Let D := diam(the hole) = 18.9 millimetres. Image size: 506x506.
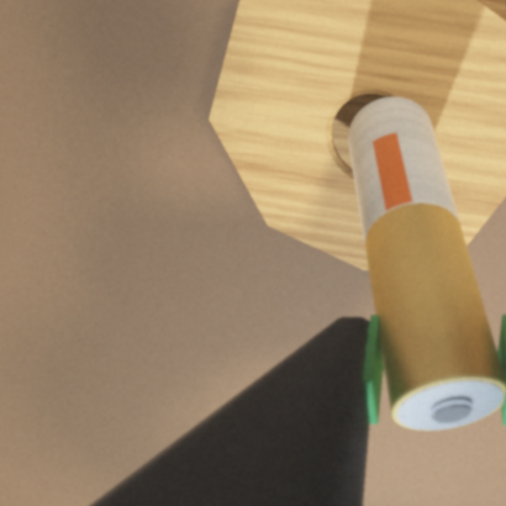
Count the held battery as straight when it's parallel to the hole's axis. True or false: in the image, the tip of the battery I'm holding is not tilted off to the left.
False

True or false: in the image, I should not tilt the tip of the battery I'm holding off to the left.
True

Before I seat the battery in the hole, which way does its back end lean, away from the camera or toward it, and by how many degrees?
Away from the camera, by 9 degrees.

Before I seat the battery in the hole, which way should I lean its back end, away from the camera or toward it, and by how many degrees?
Toward the camera, by 9 degrees.

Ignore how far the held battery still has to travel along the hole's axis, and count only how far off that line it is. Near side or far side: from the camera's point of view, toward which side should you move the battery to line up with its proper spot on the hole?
Far side

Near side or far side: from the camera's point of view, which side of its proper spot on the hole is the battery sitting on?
Near side

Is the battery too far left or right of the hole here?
right
